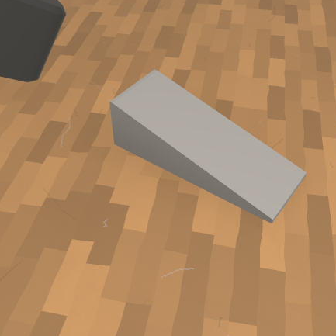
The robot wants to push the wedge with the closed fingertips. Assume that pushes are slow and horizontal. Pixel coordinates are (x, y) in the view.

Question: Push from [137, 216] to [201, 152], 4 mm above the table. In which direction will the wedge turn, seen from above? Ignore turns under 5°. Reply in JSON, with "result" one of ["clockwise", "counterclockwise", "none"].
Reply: {"result": "counterclockwise"}
